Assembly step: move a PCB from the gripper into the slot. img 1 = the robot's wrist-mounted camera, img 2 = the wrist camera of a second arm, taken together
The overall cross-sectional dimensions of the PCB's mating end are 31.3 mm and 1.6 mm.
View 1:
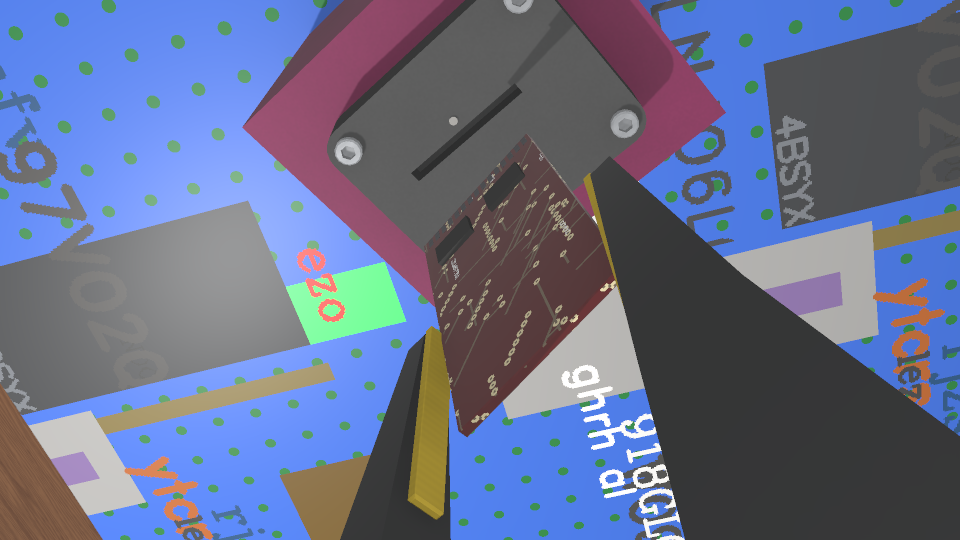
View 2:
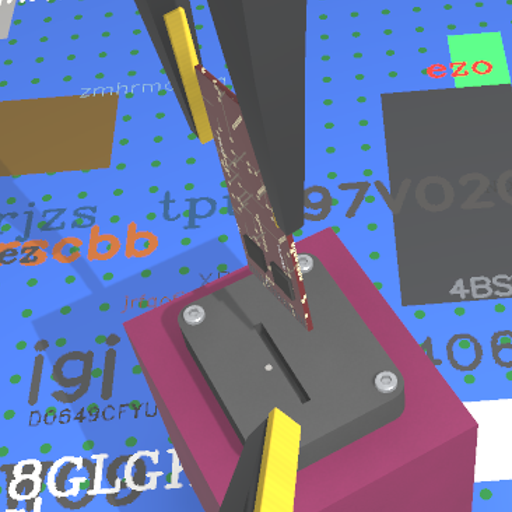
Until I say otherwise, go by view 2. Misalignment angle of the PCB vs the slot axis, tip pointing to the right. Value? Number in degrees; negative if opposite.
2
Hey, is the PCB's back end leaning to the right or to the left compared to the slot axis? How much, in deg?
left, 2 degrees
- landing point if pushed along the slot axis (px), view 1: x=474, y=144
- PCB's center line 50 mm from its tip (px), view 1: x=518, y=294
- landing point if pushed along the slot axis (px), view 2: x=292, y=357
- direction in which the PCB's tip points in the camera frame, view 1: [-0.13, -0.38, 0.92]
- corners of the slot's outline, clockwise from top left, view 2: x=253, y=326, x=261, y=322, x=310, y=399, x=302, y=404
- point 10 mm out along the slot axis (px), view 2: x=277, y=342
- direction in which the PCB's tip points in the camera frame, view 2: [0.11, 0.69, 0.72]
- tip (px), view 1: x=477, y=193
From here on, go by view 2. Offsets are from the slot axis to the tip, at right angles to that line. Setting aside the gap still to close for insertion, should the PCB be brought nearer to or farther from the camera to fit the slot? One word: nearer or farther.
nearer
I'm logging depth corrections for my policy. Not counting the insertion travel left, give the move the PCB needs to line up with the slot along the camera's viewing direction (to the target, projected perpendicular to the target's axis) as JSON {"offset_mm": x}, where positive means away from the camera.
{"offset_mm": -0.8}
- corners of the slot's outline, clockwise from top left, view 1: x=411, y=173, x=514, y=83, x=522, y=92, x=419, y=181
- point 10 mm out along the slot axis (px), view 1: x=465, y=148
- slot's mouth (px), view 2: x=281, y=361
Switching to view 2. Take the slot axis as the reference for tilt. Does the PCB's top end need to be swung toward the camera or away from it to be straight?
The top end needs to be swung toward the camera.
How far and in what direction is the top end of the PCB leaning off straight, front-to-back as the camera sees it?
8° away from the camera
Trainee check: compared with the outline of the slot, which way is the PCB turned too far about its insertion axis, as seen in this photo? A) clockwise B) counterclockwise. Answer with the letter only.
B
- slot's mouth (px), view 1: x=465, y=133
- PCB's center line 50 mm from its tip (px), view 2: x=244, y=155
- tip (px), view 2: x=280, y=298
